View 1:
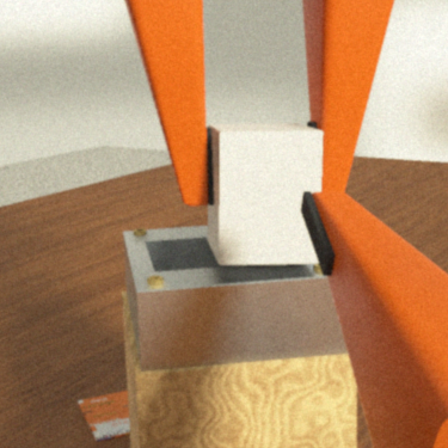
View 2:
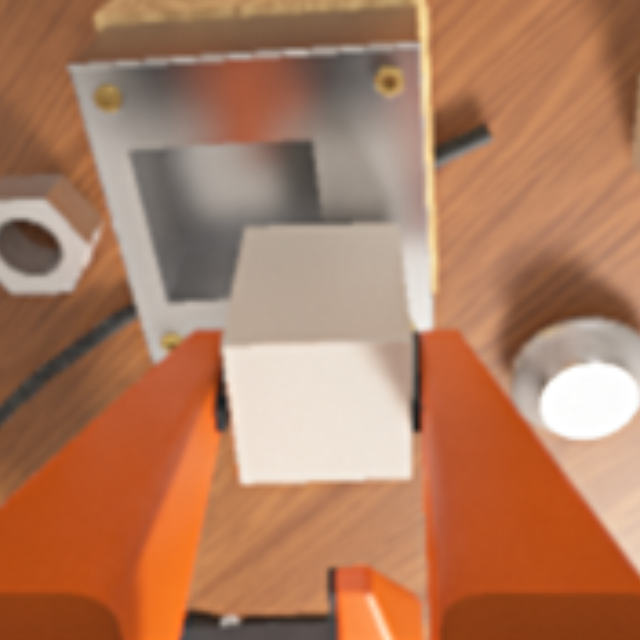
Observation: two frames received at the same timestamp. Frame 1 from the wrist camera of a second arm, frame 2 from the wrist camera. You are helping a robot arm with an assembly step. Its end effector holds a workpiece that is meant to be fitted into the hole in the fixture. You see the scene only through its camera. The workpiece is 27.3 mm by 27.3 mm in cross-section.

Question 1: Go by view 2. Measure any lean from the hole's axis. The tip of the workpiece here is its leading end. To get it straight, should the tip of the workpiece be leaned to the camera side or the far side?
Lean it 2° to the camera side.

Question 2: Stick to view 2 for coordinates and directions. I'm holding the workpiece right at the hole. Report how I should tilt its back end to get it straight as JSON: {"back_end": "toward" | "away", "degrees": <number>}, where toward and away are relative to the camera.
{"back_end": "away", "degrees": 2}

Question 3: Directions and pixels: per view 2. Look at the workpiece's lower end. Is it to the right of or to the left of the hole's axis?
Right

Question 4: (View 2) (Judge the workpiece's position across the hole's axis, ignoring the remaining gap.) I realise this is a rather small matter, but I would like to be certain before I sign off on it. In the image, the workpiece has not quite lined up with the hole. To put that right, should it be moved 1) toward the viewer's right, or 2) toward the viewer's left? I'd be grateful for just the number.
2

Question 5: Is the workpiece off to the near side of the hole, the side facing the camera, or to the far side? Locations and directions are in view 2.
far

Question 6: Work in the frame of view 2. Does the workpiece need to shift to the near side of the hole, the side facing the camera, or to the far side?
near

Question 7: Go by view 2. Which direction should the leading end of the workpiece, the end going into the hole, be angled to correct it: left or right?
right

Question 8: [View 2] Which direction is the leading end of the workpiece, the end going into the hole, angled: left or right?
left

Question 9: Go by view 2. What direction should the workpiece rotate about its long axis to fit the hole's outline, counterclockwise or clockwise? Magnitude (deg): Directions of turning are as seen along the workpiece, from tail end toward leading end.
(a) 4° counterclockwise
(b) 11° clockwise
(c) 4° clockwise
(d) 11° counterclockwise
a

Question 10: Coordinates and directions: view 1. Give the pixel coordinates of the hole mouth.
[200, 251]

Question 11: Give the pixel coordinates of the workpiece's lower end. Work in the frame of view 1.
[259, 251]

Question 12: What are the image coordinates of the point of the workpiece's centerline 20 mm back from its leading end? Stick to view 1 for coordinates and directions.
[260, 184]

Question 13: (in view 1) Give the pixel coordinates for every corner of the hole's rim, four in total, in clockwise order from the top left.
[144, 241], [240, 234], [265, 263], [154, 272]

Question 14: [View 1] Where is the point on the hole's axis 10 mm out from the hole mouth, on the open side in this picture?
[199, 220]

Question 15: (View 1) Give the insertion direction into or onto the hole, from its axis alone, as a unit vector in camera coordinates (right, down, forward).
[0.05, 0.98, 0.18]

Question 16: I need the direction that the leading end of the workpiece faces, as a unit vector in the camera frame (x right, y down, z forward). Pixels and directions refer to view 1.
[0.01, 0.99, 0.15]

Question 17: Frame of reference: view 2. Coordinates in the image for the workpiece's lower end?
[325, 289]

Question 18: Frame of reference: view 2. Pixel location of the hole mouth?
[235, 226]

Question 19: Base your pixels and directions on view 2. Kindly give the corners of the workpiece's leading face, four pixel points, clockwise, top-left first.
[245, 225], [399, 222], [398, 346], [258, 350]

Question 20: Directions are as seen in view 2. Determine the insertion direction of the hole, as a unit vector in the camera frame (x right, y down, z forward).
[0.00, -0.57, 0.82]

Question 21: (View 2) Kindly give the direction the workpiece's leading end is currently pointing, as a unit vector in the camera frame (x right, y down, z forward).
[-0.05, -0.54, 0.84]

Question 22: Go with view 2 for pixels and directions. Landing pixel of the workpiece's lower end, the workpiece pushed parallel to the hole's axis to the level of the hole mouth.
[326, 281]

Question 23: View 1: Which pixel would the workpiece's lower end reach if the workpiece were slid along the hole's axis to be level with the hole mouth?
[259, 260]
